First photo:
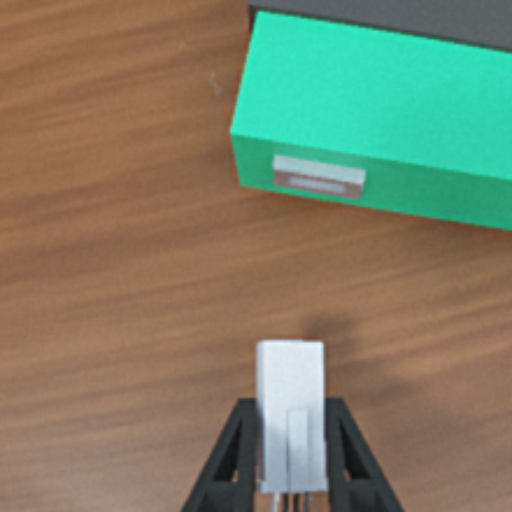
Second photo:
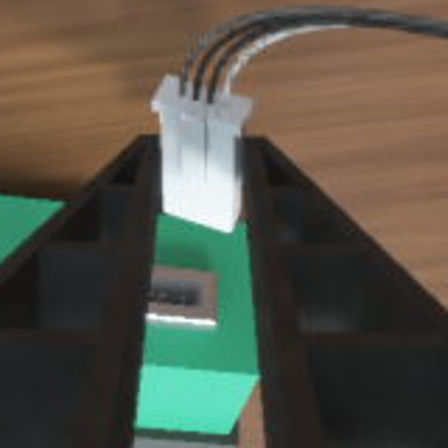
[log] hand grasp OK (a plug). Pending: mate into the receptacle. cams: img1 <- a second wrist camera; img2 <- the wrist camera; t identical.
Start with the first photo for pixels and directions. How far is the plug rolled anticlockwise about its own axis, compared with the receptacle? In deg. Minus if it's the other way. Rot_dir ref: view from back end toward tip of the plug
-21
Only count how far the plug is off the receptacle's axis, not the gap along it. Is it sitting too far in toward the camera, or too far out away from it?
Too far in toward the camera
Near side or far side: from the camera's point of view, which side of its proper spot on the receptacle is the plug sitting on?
Near side
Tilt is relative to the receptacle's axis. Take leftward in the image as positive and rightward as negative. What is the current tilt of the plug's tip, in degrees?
11°
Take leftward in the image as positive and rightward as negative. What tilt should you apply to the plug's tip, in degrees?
-11°
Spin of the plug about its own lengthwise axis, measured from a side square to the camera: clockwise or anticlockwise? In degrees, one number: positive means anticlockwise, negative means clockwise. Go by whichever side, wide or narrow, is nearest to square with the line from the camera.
-21
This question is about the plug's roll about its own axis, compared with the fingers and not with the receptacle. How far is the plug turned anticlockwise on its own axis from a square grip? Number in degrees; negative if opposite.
-21
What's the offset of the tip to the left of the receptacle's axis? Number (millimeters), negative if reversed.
0
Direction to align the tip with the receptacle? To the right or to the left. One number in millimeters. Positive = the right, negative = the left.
0
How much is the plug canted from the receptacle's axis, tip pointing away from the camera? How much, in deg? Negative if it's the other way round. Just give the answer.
1
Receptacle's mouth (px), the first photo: (316, 184)
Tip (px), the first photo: (289, 342)
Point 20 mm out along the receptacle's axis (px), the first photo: (299, 286)
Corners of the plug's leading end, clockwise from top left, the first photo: (255, 342), (264, 340), (323, 341), (313, 344)
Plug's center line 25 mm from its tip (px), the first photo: (291, 482)
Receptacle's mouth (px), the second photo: (169, 291)
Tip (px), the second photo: (201, 211)
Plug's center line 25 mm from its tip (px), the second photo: (202, 107)
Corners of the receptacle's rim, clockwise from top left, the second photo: (138, 276), (201, 282), (201, 307), (136, 301)
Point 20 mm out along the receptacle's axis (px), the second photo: (190, 230)
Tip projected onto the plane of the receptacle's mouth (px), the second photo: (168, 310)
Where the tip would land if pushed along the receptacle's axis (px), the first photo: (318, 179)
